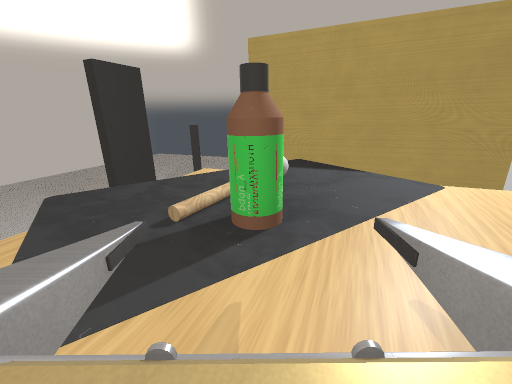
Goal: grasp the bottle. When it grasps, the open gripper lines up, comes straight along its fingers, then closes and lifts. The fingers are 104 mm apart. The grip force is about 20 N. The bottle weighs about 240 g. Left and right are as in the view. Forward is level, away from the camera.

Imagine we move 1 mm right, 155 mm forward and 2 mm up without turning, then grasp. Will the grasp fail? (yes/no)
no

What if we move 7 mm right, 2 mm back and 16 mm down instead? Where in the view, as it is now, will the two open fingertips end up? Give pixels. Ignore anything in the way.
(165, 258) and (387, 255)

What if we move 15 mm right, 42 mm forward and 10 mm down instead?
(200, 210) and (364, 207)

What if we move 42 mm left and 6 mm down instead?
(60, 240) and (281, 237)

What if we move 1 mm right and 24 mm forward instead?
(168, 207) and (356, 204)

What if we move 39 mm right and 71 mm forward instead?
(241, 183) and (383, 180)

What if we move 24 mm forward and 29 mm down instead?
(172, 252) and (348, 249)

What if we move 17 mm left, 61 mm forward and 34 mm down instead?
(166, 233) and (306, 230)

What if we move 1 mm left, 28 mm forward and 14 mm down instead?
(168, 227) and (346, 224)
